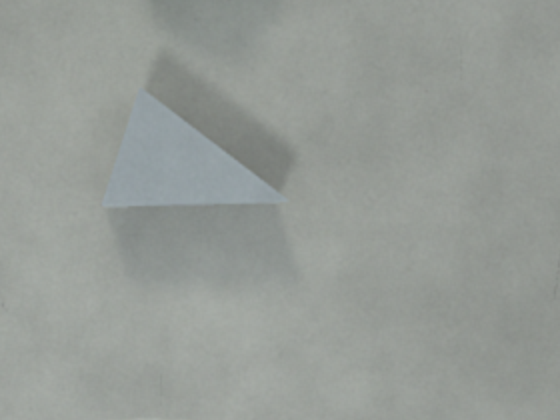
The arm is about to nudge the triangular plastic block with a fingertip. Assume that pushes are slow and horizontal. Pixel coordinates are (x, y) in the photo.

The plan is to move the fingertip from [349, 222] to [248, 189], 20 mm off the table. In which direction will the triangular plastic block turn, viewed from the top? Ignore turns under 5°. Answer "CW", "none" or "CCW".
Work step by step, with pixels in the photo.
In the photo, it goes mostly left.
The center of mass is at [175, 167].
The push's line passes through the center of mass.
Pushing left, through the center of mass, slides it with almost no turn.
Answer: none
